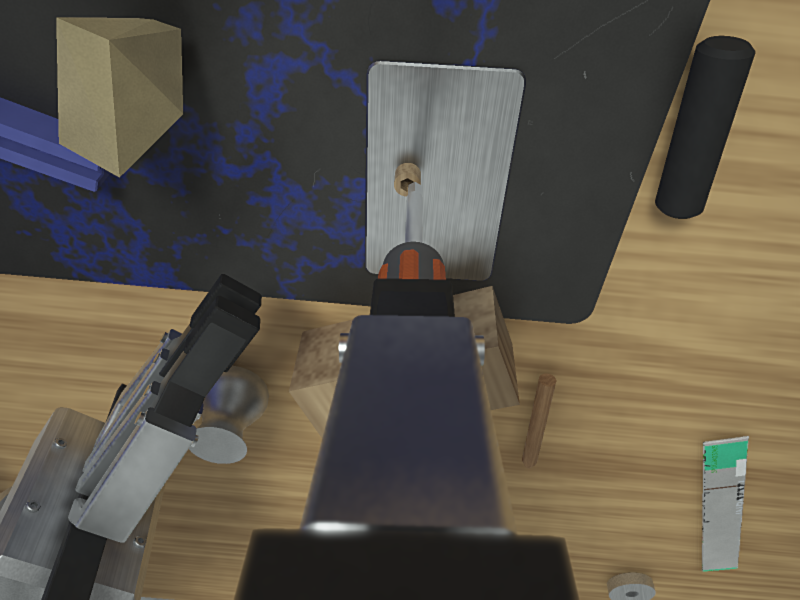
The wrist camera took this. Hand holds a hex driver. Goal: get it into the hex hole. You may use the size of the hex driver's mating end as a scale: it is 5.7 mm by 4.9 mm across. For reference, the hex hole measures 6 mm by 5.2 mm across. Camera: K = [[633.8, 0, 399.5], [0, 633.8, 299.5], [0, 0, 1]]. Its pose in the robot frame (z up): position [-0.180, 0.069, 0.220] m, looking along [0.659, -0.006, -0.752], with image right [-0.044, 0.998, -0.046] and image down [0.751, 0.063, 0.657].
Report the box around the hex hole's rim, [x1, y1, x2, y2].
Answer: [400, 178, 414, 191]
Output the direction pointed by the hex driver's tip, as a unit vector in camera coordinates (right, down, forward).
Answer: [0.03, -0.51, 0.86]
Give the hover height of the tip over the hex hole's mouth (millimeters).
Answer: 3 mm
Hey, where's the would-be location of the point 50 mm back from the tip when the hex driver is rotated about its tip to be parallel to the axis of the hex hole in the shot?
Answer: [410, 271]
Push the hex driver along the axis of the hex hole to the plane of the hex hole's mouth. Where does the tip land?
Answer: [415, 184]
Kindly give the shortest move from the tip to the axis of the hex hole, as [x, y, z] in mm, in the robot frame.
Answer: [0.3, -2.9, 0.0]
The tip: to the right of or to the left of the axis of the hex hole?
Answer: Right
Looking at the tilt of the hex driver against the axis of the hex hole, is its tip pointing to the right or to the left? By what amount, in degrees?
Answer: Left, 1 degree
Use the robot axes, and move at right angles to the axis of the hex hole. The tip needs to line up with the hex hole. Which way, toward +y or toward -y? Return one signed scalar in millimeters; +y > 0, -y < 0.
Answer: -3
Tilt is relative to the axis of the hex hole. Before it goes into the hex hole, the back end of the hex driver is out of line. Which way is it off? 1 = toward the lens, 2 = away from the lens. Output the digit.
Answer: 1
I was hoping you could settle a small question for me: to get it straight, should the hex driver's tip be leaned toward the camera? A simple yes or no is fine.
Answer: Yes
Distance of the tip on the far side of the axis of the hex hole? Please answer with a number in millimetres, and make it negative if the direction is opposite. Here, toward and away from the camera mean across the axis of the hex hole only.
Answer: 0
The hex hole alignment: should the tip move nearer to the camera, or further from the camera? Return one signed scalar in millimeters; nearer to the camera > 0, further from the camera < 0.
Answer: 0
